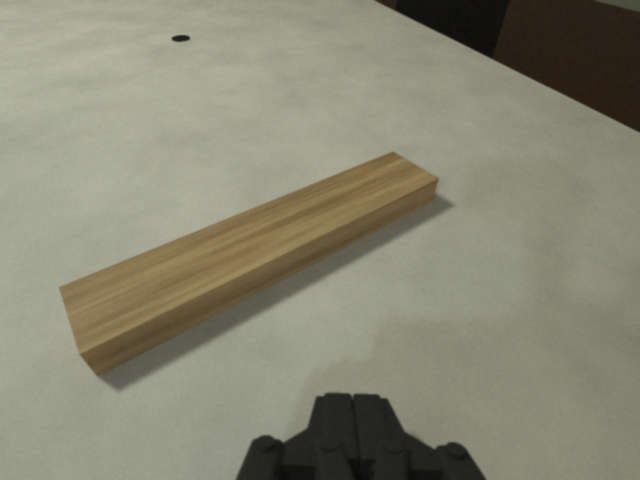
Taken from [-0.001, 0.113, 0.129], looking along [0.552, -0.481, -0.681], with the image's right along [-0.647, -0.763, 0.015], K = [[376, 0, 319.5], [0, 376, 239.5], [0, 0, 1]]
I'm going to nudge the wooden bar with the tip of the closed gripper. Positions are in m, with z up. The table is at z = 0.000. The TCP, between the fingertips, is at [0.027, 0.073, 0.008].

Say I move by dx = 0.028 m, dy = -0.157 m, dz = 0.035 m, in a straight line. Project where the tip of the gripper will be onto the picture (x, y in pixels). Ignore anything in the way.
[548, 132]

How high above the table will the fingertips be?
0.043 m

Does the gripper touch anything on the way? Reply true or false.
false

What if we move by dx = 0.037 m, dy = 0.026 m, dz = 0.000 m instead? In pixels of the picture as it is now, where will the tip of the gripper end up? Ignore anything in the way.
[217, 382]

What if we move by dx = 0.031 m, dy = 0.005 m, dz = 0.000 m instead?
[279, 357]

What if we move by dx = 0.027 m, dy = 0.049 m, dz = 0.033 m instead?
[123, 407]
